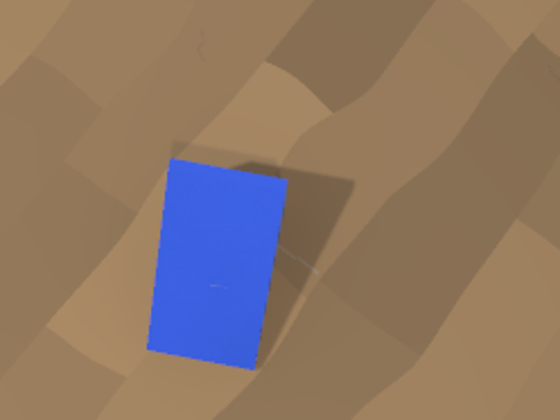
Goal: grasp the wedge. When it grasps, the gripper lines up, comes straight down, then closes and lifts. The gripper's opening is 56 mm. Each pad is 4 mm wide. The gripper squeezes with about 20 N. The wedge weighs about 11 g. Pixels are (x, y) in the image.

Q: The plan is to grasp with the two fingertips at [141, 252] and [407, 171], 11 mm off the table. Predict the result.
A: It's held firmly, and lifts cleanly.
